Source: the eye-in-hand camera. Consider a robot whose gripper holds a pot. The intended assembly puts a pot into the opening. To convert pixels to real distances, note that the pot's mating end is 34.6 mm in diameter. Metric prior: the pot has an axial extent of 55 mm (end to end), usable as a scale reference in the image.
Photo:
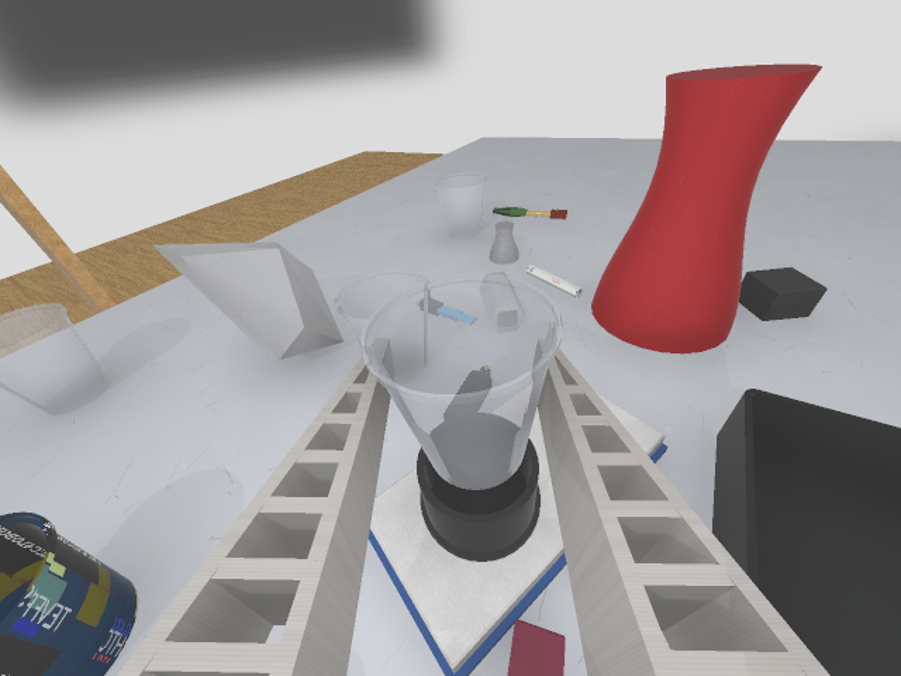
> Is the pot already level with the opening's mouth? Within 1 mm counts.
No
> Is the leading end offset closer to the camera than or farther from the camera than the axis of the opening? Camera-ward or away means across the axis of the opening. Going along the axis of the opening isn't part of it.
Farther
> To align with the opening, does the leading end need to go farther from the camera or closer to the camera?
Closer
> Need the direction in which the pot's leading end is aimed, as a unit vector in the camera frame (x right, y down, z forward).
[0.13, 0.78, 0.62]
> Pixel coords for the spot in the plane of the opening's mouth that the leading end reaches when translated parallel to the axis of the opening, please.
(476, 450)
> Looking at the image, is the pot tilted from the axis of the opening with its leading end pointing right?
Yes
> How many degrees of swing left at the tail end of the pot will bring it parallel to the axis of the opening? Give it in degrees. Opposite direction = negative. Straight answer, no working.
-2
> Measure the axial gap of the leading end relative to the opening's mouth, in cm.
0.43 cm
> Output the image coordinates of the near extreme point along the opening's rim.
(481, 514)
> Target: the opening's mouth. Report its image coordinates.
(476, 460)
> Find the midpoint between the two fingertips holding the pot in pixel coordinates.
(463, 356)
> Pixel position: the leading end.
(476, 443)
